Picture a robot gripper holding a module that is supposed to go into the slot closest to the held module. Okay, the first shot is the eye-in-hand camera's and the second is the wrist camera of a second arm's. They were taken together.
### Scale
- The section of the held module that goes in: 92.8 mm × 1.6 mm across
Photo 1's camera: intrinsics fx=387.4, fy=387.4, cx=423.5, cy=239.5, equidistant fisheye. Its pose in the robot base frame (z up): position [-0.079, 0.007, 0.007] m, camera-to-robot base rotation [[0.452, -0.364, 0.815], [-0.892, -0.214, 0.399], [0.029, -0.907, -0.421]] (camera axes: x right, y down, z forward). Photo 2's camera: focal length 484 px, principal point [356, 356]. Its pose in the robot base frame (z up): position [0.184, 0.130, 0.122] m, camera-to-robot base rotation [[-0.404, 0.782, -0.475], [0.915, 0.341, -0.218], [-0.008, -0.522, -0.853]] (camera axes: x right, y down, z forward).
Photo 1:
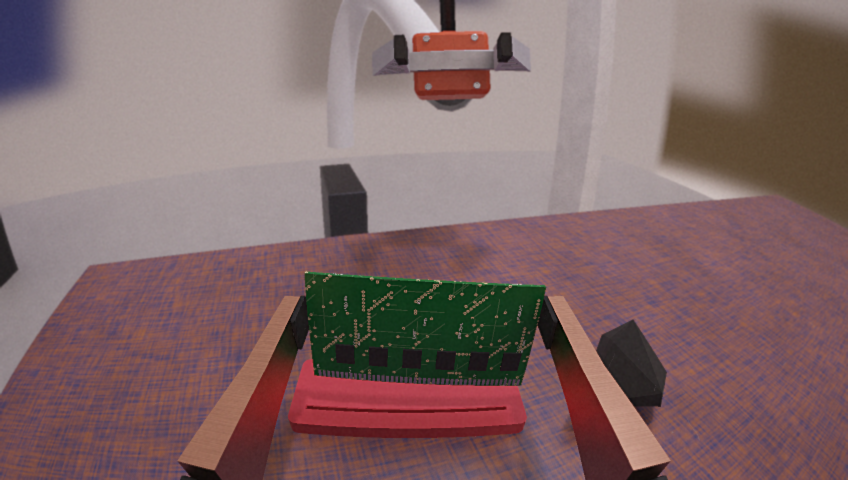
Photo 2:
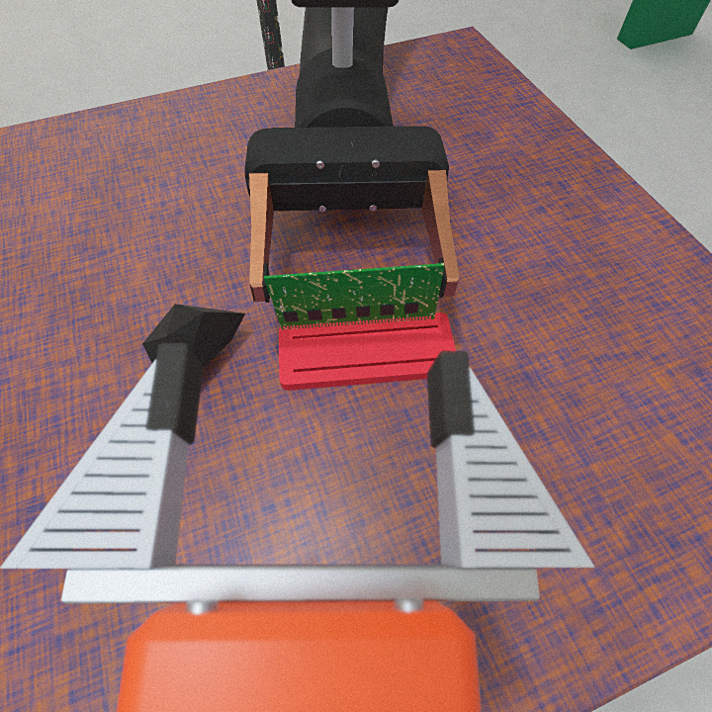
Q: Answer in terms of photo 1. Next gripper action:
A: Swing the module's top 2° left and 3° towards the camera, pivoting on its bottom. Twist it 2° counterclockwise, as seen from its top. Move the module 5.3 mm left and 3.9 mm towards the camera. Then push it straight in.
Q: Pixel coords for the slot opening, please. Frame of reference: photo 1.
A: [406, 410]
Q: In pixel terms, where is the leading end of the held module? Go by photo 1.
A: [418, 383]
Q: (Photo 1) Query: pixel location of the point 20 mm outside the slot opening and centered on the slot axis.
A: [406, 381]
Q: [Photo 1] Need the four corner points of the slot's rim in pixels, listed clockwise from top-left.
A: [310, 405], [501, 406], [502, 409], [310, 408]
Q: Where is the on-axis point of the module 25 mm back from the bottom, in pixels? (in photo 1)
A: [422, 338]
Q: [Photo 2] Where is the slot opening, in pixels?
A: [365, 331]
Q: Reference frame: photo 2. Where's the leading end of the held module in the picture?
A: [357, 323]
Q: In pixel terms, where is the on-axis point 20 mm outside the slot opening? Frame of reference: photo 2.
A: [366, 312]
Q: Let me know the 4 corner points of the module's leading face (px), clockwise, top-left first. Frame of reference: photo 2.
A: [285, 327], [430, 317], [430, 319], [285, 329]
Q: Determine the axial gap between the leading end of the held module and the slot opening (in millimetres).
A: 15.0
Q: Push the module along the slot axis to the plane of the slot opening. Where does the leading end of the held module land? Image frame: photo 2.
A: [357, 337]
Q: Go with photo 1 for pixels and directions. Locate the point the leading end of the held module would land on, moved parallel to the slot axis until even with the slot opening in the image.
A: [417, 404]
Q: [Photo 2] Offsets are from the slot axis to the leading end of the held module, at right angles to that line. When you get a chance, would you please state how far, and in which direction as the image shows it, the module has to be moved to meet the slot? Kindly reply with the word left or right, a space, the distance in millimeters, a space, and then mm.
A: right 5.0 mm
